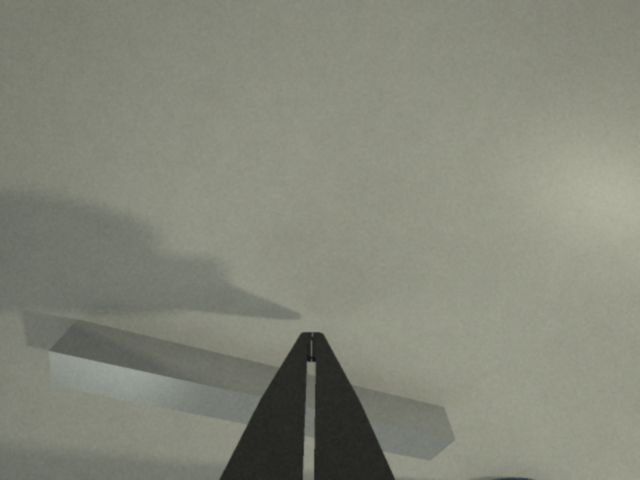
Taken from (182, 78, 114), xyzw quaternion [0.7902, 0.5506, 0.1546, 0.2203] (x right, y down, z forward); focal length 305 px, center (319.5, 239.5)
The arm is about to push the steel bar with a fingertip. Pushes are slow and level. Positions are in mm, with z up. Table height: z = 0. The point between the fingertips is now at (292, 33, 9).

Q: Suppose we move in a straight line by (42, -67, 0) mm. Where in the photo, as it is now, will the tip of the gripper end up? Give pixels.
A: (233, 405)

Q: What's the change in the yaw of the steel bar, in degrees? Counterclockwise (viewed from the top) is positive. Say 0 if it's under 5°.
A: 19

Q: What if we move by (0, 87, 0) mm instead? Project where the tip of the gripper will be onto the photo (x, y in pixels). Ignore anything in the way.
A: (493, 287)

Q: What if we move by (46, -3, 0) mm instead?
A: (335, 387)

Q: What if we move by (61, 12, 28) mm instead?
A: (375, 449)

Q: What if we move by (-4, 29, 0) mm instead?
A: (365, 314)
